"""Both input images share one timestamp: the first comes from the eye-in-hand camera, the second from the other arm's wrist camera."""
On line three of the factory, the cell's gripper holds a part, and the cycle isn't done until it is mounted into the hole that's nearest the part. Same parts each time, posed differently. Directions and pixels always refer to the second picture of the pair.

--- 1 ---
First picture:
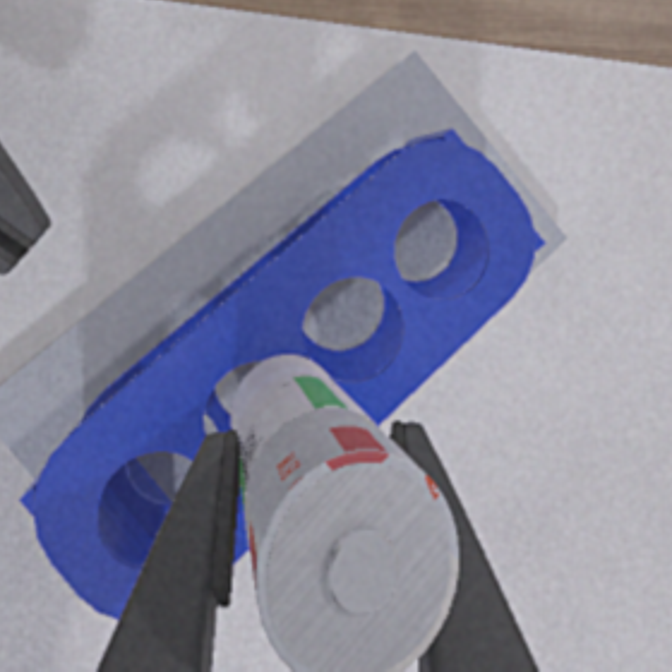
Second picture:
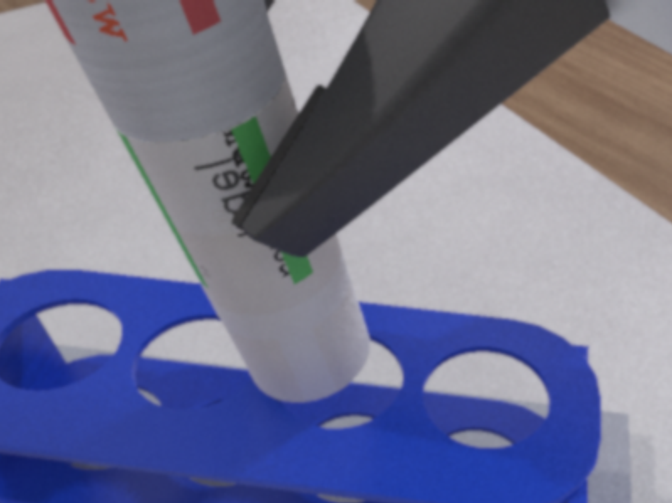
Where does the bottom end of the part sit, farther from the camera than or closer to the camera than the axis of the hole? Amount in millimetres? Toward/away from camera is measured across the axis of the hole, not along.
farther, 3.5 mm
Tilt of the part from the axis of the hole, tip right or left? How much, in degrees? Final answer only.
right, 8°
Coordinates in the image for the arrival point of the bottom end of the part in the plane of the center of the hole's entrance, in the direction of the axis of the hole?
(312, 365)
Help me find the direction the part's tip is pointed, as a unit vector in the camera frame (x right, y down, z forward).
[0.12, 0.59, 0.80]

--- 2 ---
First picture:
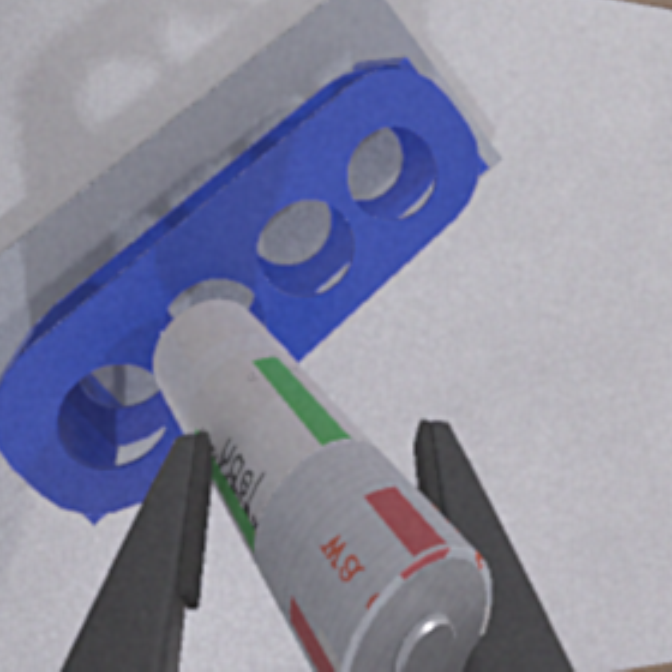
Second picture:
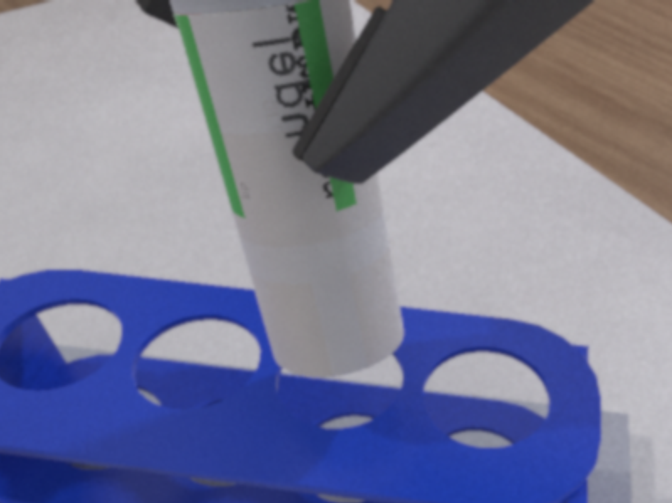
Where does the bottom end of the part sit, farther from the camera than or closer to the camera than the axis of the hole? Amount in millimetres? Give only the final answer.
closer, 1.6 mm
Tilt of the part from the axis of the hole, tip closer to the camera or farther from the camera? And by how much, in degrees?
closer, 18°
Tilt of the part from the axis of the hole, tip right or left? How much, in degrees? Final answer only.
right, 4°
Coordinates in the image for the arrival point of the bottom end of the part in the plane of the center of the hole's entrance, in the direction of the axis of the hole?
(345, 383)
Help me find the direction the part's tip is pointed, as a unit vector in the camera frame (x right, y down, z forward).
[0.10, 0.81, 0.58]

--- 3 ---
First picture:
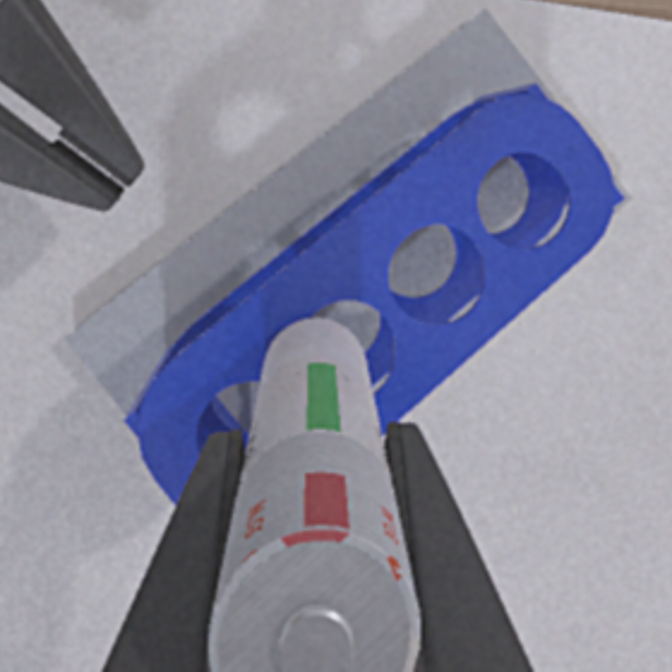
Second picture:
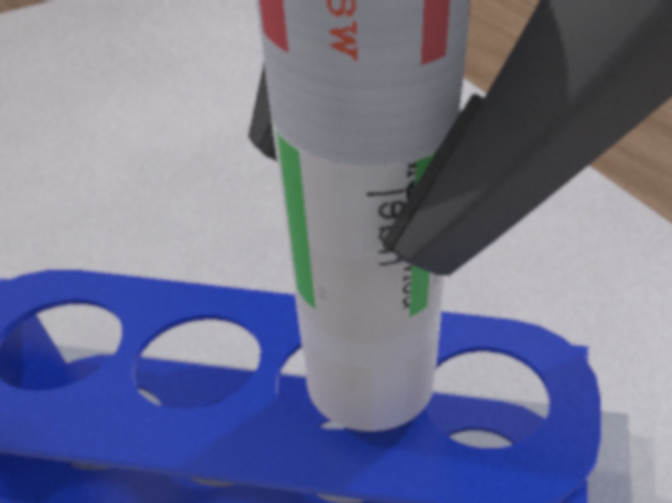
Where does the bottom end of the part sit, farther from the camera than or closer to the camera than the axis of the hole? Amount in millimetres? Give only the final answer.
closer, 4.5 mm
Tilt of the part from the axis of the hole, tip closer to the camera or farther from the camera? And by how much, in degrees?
0°
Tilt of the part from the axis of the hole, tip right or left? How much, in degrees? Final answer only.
left, 3°
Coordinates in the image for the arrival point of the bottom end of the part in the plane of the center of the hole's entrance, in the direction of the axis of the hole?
(372, 393)
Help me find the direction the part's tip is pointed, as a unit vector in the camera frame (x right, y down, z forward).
[-0.07, 0.61, 0.79]
